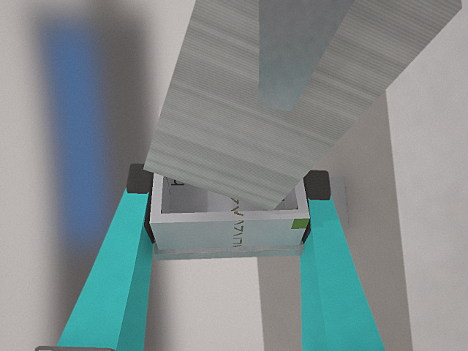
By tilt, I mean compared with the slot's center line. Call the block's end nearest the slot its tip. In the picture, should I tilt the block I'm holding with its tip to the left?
No
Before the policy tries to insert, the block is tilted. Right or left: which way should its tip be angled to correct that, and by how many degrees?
Right, 19 degrees
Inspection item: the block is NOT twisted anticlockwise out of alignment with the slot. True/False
True
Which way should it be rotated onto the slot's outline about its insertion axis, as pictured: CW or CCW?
CCW
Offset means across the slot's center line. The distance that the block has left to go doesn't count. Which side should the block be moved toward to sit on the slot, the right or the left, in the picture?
right
